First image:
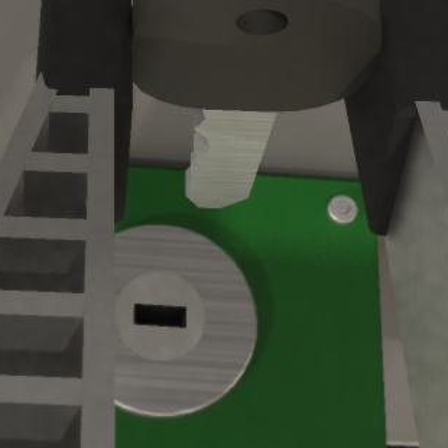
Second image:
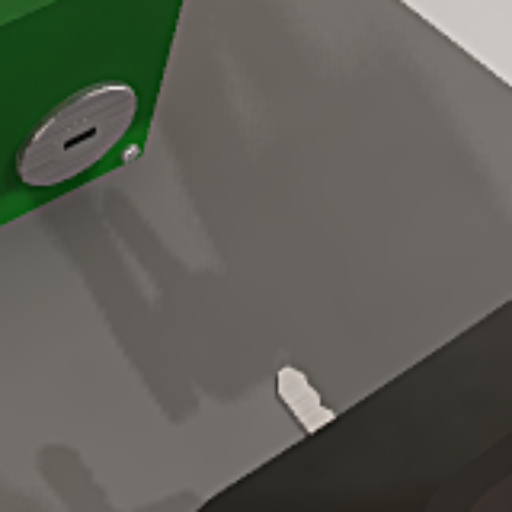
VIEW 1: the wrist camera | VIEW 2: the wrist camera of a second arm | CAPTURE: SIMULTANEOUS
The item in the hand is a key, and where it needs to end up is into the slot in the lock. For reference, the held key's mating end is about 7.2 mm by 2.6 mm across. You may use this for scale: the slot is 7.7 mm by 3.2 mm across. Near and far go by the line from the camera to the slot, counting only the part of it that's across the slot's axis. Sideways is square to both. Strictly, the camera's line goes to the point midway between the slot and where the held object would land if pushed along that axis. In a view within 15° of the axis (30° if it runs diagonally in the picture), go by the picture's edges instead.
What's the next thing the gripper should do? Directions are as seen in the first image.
Move the key 2 mm left and 6 mm to the far side. Then push it straight in.
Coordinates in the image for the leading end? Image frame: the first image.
(208, 195)
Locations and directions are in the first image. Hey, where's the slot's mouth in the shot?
(160, 315)
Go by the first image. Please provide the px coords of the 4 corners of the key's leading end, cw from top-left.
(198, 183), (219, 184), (219, 208), (198, 207)
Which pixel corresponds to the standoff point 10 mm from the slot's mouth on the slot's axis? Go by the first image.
(165, 295)
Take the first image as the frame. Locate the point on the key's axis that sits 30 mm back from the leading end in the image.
(246, 58)
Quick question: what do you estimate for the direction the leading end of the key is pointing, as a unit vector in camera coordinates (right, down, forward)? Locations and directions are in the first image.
[-0.02, 0.50, 0.86]
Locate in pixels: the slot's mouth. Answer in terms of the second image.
(79, 138)
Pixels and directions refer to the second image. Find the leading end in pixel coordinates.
(281, 372)
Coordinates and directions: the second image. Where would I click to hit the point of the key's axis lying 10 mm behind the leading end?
(314, 414)
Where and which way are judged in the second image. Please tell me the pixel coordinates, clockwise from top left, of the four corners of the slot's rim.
(65, 141), (96, 126), (94, 135), (63, 150)
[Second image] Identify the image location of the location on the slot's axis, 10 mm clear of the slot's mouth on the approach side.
(108, 174)
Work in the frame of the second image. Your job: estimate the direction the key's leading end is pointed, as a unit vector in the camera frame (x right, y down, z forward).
[-0.53, -0.72, 0.45]
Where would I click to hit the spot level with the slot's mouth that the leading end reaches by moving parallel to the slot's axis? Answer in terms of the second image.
(82, 120)
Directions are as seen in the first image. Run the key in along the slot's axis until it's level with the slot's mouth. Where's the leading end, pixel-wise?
(160, 359)
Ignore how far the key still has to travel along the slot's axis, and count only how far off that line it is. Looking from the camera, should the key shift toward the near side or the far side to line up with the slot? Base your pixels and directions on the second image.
Far side
